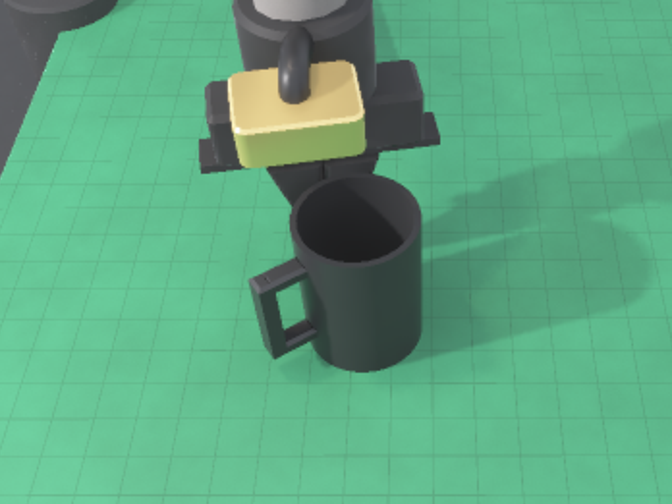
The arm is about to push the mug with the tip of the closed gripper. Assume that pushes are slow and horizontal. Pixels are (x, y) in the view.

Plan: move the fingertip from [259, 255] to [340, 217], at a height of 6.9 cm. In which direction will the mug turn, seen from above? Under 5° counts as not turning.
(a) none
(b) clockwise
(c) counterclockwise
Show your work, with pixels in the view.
In the view, it goes mostly right.
The center of mass is at [351, 287]. Projected to the push's height, it's at [347, 251].
The push's line passes above the center of mass.
Pushing right, above the center of mass, turns it clockwise.
Answer: b
